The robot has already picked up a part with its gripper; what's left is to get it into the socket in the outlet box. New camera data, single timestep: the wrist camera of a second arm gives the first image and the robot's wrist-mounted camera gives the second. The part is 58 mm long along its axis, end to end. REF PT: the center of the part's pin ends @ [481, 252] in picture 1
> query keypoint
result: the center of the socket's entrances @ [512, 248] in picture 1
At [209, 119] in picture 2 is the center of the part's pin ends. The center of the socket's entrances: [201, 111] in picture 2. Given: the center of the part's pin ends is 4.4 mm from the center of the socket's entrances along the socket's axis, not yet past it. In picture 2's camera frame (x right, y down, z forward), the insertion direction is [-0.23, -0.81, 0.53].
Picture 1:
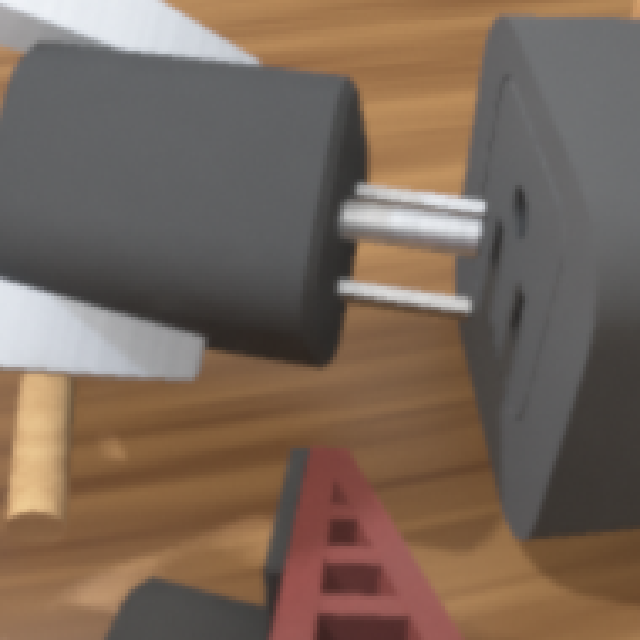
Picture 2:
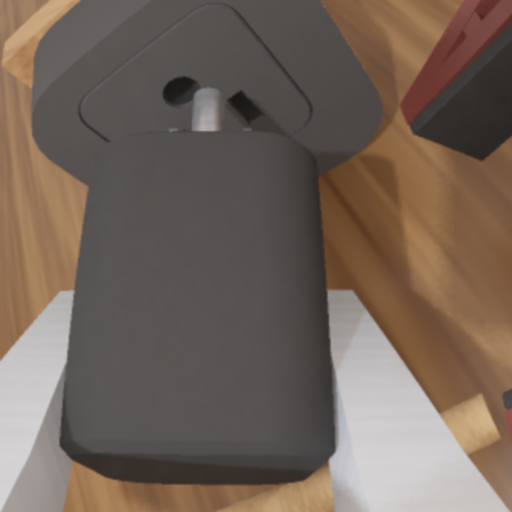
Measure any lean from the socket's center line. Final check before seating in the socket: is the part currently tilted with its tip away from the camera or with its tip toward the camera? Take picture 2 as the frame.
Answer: It is tilted with its tip 7.7° toward the camera.

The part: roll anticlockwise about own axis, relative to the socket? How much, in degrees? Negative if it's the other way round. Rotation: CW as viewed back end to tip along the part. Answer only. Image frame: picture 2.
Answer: -32.8

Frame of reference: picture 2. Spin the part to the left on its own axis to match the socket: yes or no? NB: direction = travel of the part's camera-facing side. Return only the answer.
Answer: Yes

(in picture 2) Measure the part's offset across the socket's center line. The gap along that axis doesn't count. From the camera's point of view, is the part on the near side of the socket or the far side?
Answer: The near side.

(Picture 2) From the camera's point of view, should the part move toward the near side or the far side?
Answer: Toward the far side.

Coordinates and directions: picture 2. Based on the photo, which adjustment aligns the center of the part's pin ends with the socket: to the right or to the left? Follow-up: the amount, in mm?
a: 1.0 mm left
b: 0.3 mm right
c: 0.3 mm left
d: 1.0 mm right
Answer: a

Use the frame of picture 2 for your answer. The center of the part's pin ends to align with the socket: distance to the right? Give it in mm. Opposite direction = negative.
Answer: -1.0

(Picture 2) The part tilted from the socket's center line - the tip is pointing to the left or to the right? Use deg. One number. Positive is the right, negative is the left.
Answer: +15.0

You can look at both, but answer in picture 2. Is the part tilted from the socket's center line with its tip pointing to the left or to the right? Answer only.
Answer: Right
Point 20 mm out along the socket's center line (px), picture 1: [352, 254]
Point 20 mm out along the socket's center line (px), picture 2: [226, 188]
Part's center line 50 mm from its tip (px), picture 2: [202, 415]
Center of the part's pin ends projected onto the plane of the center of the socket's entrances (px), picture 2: [204, 104]
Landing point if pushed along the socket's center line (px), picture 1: [516, 250]
